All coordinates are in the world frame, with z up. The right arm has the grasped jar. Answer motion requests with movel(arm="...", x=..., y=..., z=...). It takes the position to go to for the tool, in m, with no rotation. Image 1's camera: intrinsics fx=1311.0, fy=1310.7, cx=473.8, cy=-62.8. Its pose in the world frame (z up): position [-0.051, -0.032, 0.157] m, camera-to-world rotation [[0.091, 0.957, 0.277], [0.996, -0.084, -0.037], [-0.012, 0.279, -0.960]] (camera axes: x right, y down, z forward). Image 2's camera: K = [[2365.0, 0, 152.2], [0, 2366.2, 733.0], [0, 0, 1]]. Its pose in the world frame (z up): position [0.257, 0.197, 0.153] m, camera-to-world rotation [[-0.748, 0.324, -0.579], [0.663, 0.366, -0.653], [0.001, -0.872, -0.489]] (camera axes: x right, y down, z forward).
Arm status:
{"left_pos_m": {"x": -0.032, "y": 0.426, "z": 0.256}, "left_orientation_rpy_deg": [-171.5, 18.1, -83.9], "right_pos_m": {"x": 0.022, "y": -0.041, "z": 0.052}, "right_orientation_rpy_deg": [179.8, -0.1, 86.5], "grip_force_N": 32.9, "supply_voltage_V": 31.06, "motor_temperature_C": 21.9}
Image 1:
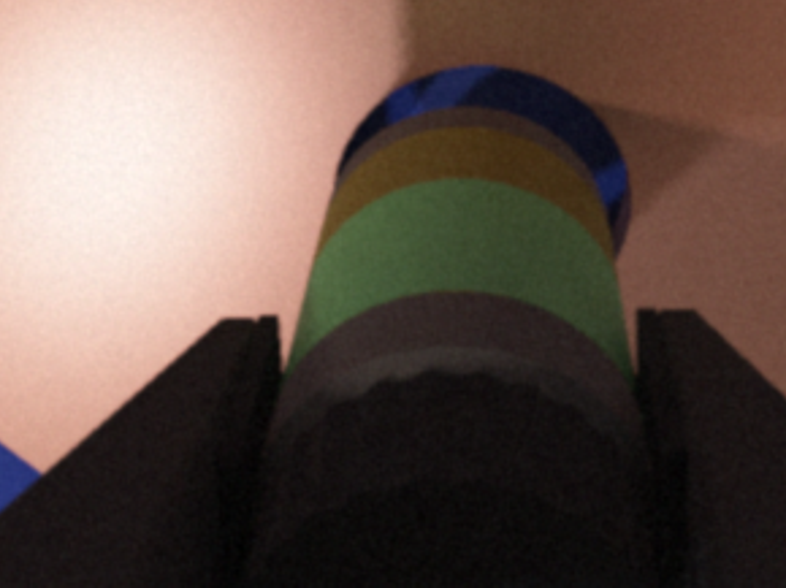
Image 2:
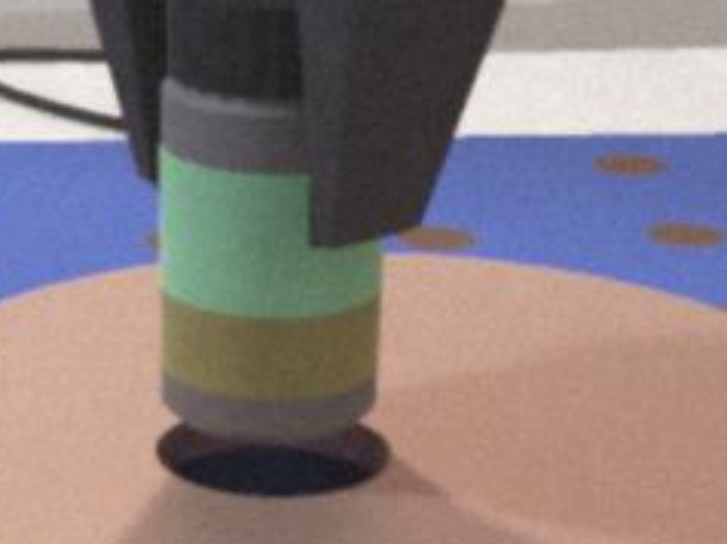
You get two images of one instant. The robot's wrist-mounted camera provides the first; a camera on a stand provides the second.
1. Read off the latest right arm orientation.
[179.8, -0.1, 86.5]
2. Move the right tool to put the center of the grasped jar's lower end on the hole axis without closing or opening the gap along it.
movel(arm="right", x=0.022, y=-0.039, z=0.052)
